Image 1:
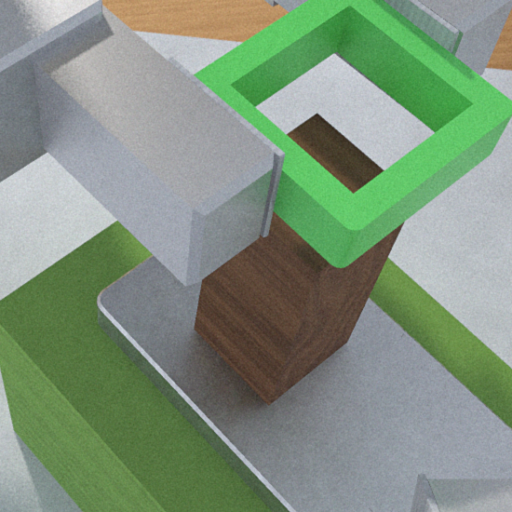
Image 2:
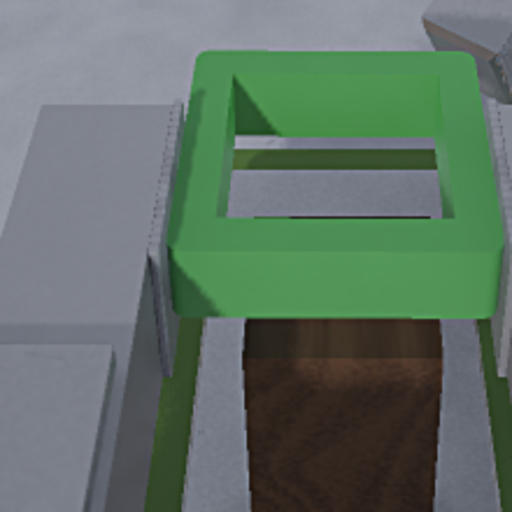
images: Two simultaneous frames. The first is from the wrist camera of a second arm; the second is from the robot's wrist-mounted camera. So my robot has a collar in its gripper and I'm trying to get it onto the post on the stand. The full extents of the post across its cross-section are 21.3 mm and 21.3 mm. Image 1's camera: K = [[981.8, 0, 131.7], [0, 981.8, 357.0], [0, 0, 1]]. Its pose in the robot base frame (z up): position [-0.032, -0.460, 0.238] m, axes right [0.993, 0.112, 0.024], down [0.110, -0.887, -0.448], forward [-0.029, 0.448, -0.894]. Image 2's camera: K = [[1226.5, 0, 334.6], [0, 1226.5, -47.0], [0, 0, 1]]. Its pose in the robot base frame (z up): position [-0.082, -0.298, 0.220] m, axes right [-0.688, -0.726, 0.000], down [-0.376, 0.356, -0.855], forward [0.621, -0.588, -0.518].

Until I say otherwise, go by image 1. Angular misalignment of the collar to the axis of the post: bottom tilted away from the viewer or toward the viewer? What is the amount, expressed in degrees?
0°
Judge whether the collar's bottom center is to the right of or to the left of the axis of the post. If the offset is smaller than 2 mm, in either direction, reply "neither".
neither
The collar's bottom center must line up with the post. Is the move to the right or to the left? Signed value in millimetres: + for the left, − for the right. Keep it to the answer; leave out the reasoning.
1
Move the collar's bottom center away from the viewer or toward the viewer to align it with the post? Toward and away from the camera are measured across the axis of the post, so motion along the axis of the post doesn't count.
toward
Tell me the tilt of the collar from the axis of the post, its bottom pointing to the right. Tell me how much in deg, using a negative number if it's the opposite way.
0
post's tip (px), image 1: (317,189)
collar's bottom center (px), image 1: (337,138)
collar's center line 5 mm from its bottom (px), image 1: (344,114)
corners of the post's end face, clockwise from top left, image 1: (218,181), (317,112), (416,197), (317,273)
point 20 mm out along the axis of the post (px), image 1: (345,100)
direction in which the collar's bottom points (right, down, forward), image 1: [-0.02, 0.45, 0.90]
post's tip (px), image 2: (342,282)
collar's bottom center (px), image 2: (334,205)
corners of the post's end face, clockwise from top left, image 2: (253,216), (430,216), (443,358), (241,358)
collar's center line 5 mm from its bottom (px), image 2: (335,170)
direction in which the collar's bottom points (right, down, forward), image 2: [-0.01, 0.86, 0.52]
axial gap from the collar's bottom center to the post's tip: 12 mm
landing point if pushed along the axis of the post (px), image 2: (334,282)
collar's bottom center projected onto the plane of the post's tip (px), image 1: (321,187)
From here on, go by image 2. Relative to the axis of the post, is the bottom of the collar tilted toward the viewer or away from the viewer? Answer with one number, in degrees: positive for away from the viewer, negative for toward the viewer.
0
